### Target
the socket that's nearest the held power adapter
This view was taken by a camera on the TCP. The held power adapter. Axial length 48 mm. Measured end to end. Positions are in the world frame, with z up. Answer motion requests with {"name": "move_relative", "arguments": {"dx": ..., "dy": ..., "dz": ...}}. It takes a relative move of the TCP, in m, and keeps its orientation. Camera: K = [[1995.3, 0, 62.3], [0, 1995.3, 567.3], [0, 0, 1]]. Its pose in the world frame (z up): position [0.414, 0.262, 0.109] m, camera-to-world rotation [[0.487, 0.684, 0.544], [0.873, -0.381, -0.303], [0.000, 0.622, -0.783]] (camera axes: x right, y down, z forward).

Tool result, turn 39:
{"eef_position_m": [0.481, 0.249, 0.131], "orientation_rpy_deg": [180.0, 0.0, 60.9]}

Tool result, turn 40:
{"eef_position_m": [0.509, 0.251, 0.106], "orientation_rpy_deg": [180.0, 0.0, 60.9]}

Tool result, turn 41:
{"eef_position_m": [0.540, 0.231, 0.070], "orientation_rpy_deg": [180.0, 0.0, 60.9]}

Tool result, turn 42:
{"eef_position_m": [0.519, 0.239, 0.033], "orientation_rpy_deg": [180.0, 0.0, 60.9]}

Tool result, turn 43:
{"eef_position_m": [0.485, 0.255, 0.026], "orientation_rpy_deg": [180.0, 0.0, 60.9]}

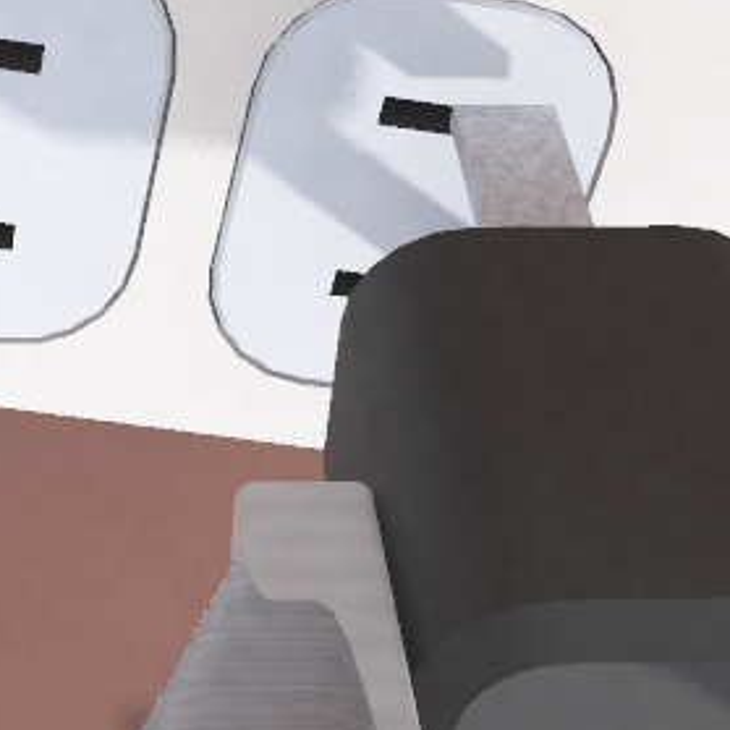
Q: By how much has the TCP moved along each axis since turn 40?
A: [-0.024, 0.004, -0.080]
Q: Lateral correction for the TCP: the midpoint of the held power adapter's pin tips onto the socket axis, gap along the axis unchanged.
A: {"name": "move_relative", "arguments": {"dx": -0.001, "dy": -0.005, "dz": 0.000}}
